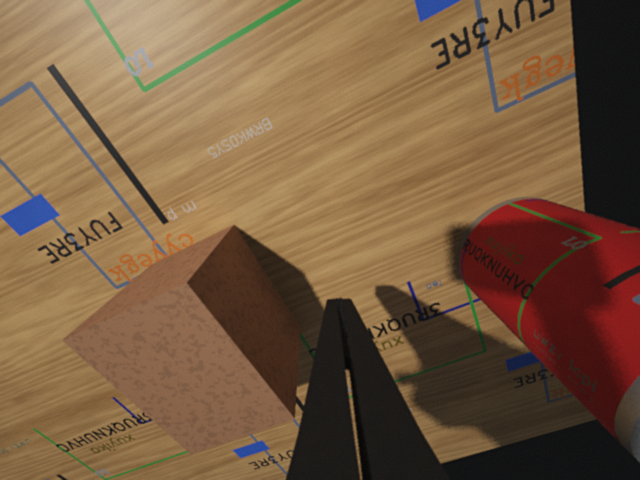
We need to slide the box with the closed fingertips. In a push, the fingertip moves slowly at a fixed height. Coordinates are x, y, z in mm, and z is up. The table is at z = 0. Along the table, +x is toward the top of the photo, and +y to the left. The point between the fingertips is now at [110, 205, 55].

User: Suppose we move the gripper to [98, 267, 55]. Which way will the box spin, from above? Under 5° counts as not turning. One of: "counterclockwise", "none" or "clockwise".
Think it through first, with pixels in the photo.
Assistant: The push goes from [338, 303] to [211, 325].
In the photo, it goes mostly left.
The center of mass is at [214, 332]. Projected to the push's height, it's at [200, 359].
The push's line passes above the center of mass.
Pushing left, above the center of mass, turns it counterclockwise.
Answer: counterclockwise

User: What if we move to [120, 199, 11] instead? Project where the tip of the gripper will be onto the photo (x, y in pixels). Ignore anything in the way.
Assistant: [342, 246]

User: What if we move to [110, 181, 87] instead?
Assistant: [411, 353]

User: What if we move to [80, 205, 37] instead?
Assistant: [334, 325]

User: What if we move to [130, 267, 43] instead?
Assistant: [210, 255]

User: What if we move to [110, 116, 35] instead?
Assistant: [495, 279]

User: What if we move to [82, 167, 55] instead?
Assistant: [410, 345]

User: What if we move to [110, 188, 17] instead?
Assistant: [360, 265]
